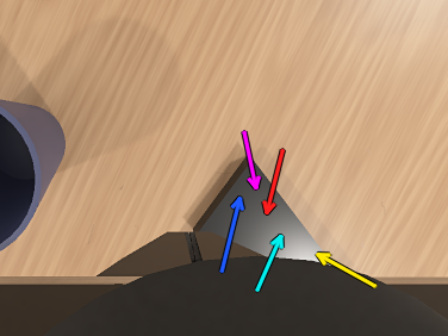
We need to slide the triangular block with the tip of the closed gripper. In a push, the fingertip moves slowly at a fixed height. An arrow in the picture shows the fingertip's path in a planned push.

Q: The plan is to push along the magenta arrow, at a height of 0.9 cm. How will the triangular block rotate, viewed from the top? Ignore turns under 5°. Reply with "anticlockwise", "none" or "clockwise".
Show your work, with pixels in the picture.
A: The push goes from [244, 132] to [256, 187].
In the picture, it goes mostly down.
The center of mass is at [264, 225].
The push's line passes through the center of mass.
Pushing down, through the center of mass, slides it with almost no turn.
Answer: none
